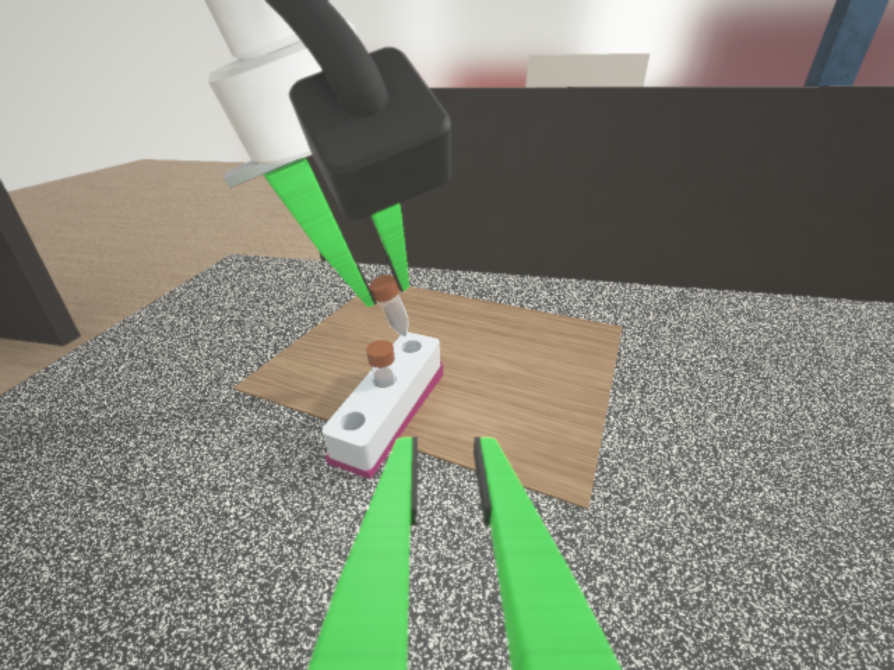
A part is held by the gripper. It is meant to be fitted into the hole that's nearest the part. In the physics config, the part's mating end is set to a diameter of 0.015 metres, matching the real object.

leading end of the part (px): (404, 335)
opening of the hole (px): (410, 346)
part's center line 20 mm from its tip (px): (396, 315)
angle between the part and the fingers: 0.0°
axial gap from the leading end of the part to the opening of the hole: 9.9 mm
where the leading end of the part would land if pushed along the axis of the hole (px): (406, 346)
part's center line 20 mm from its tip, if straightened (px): (402, 313)

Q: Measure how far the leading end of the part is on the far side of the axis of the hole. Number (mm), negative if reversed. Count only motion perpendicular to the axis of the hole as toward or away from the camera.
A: 0.4

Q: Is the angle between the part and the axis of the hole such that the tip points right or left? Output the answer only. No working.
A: right

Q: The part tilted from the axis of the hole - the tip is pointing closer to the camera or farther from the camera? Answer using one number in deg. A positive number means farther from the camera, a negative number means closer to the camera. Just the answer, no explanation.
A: 3.4

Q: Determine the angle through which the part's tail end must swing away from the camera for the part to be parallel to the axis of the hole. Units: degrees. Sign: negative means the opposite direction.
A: 3.4
